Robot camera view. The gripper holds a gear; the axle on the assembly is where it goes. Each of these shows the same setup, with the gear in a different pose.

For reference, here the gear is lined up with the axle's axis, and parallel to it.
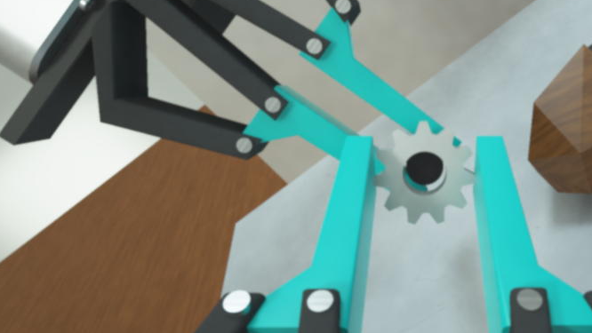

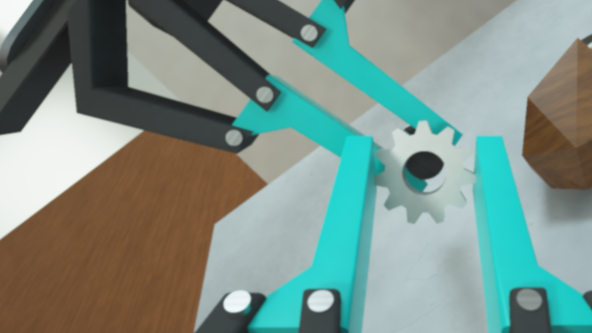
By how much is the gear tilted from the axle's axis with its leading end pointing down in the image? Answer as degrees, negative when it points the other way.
2

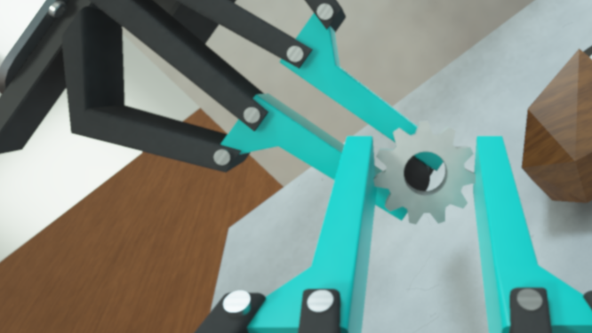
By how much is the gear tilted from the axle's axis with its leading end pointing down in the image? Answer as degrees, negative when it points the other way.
0

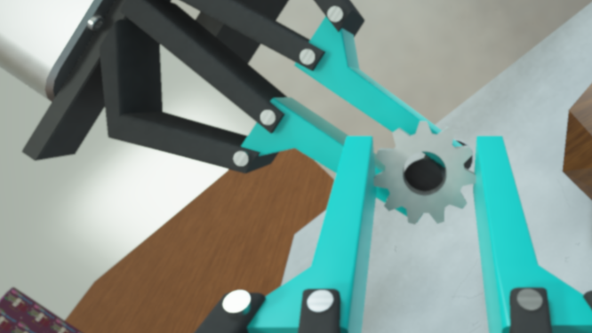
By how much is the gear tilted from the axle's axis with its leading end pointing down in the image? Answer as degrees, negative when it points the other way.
-1

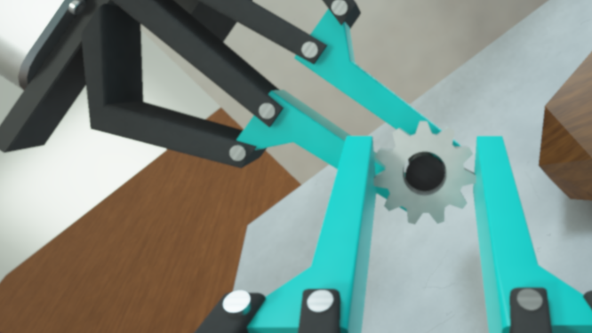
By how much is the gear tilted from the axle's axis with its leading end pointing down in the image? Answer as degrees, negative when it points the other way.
0

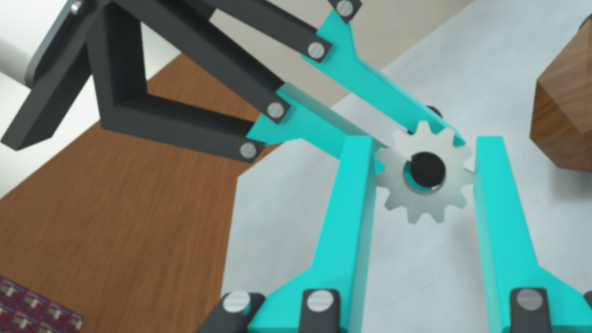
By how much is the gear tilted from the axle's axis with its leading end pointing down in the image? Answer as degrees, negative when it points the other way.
7

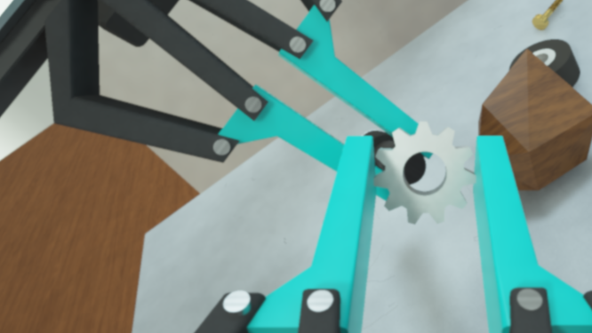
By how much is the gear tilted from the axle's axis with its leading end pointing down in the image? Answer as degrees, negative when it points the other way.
0

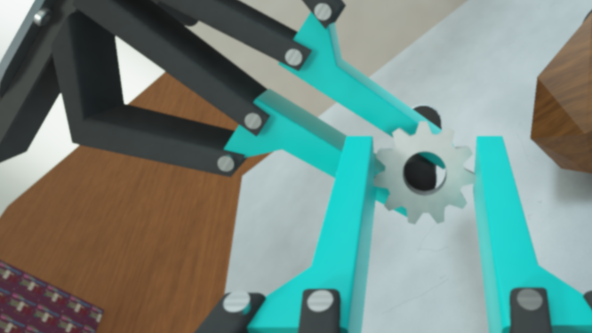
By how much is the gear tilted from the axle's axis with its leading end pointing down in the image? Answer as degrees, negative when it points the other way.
8
